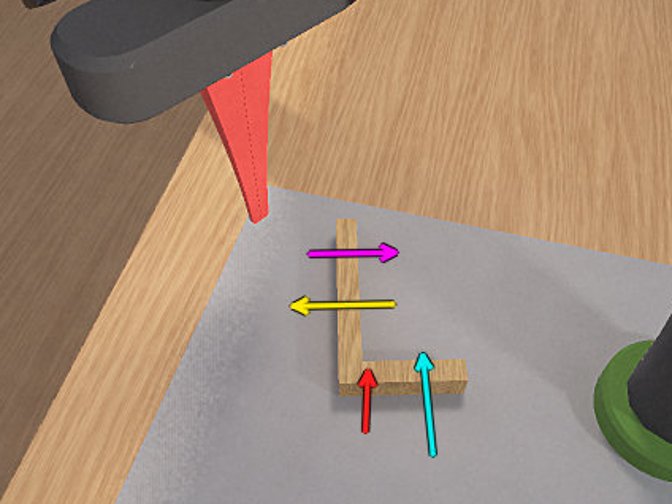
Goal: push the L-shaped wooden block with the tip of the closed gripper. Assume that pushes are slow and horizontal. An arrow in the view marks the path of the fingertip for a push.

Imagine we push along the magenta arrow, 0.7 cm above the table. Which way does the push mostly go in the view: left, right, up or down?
right

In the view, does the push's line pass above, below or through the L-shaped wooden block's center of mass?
Above it

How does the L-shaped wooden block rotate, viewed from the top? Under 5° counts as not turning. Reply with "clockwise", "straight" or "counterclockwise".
clockwise
